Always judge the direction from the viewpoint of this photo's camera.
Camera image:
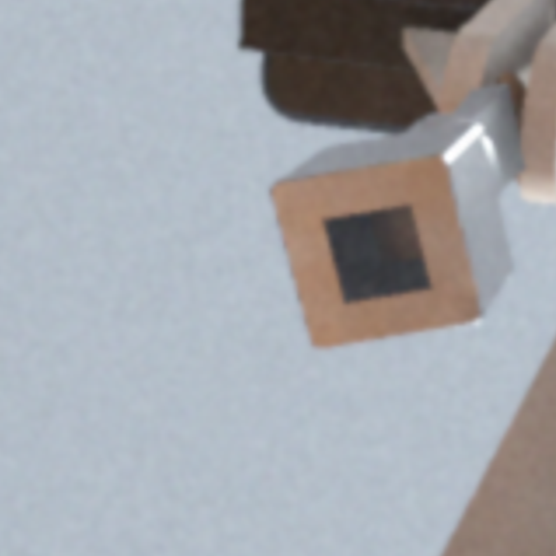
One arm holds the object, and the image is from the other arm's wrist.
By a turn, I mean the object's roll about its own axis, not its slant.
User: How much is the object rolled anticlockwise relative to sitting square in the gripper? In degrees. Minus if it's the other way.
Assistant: 17
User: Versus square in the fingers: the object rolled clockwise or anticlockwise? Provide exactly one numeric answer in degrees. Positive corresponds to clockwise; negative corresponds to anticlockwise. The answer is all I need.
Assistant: -17
